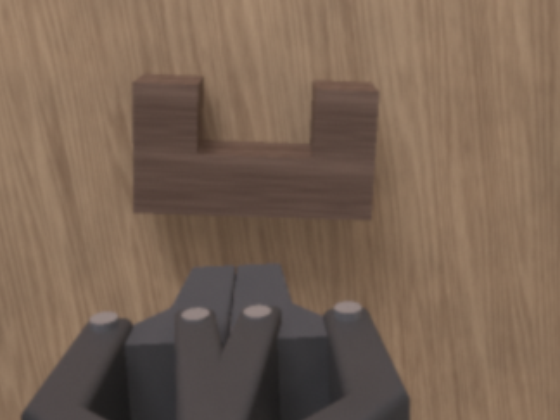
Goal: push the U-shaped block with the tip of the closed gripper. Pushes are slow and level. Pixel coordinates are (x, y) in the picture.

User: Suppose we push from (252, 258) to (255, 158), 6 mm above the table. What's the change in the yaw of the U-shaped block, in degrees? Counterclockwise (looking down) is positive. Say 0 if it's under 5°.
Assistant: 0
